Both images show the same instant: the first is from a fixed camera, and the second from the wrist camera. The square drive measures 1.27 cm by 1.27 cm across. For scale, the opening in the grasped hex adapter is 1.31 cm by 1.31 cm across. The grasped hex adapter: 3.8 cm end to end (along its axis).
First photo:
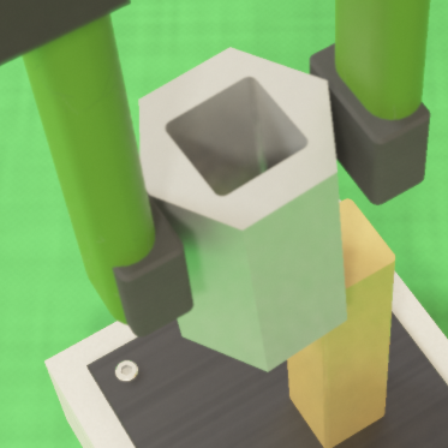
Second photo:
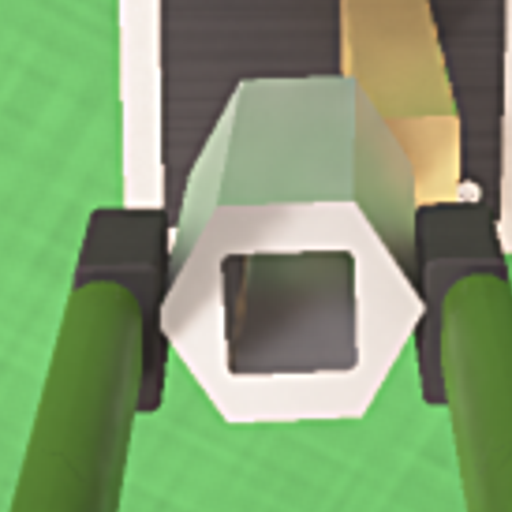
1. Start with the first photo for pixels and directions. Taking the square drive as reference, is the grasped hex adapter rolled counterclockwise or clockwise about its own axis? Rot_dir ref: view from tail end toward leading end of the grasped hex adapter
Counterclockwise

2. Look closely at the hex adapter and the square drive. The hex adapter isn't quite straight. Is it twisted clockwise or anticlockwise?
anticlockwise

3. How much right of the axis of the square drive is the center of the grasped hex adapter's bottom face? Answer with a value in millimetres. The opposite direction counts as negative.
-11.1

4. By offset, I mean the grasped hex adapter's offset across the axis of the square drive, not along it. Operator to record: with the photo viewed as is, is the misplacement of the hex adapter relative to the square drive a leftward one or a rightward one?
Leftward
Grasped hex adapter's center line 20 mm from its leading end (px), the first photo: (249, 214)
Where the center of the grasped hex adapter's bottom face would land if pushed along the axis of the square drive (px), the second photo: (301, 166)

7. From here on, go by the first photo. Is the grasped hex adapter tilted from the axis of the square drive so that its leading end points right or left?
Right

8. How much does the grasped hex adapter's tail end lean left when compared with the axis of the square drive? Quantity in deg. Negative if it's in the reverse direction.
2
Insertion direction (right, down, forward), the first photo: [0.02, 0.56, 0.83]

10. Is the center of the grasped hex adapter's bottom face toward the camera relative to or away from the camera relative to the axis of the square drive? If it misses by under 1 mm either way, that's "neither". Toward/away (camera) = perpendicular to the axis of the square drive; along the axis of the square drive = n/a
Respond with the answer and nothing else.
Toward
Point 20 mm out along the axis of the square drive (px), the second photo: (418, 235)
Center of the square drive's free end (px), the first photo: (337, 247)
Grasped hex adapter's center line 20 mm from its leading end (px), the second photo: (296, 236)
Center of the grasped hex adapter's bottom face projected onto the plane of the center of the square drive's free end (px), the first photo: (261, 289)
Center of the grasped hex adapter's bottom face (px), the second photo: (301, 168)
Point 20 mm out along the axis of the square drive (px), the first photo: (337, 172)
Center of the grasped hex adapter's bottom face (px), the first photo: (261, 287)
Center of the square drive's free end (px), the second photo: (406, 166)

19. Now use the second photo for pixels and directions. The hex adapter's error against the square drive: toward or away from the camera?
Toward

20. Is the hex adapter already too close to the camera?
Yes
